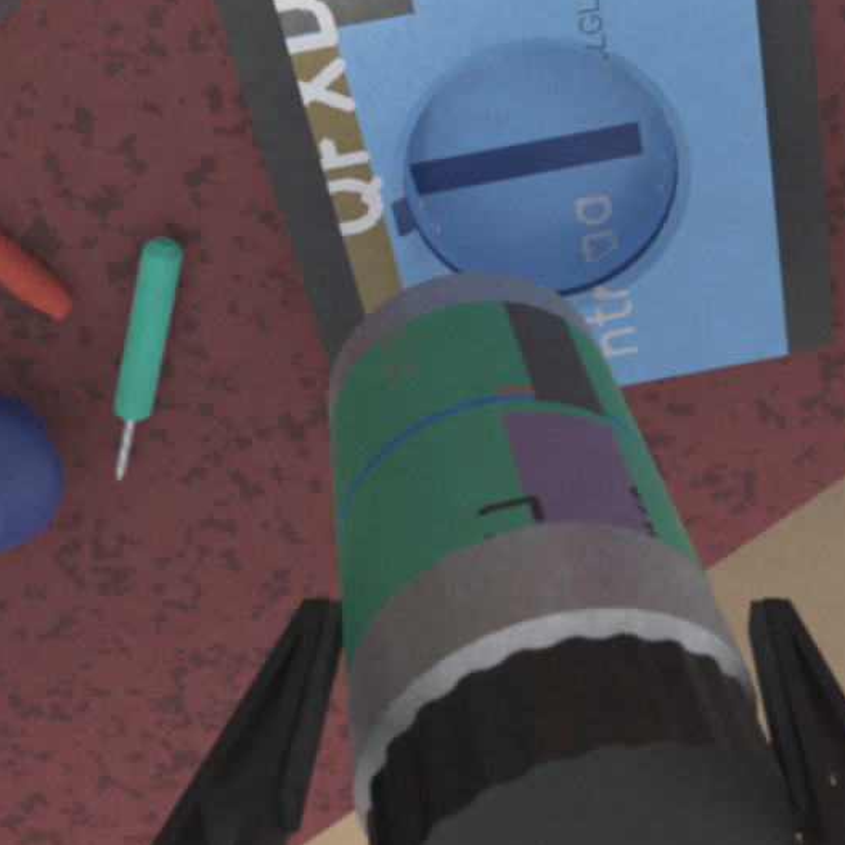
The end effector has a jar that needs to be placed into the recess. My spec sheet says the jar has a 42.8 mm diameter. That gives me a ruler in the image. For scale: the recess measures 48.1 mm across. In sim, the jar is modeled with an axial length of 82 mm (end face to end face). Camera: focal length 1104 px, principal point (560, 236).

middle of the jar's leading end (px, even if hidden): (466, 384)
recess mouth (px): (542, 184)
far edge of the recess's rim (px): (548, 304)
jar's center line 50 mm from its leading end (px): (528, 627)
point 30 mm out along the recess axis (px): (555, 263)
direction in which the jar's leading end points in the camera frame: [-0.22, -0.46, 0.86]
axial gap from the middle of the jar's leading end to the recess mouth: 29.3 mm
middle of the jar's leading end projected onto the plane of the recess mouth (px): (466, 293)
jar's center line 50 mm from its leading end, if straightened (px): (467, 624)
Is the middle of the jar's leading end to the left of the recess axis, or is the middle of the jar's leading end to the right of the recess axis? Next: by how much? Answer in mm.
left, 14.8 mm
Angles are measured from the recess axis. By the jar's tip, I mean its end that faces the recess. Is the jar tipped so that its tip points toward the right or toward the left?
Its tip points toward the left.
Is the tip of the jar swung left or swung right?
It's swung left.
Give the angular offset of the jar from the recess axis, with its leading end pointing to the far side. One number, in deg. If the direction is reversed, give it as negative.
-2
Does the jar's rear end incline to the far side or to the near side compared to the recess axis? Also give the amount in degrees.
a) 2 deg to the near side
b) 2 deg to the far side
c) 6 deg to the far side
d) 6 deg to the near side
b
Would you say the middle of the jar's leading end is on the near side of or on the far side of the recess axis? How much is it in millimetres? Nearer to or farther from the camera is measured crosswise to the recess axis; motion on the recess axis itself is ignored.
far side, 20.5 mm
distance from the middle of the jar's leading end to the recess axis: 25.3 mm
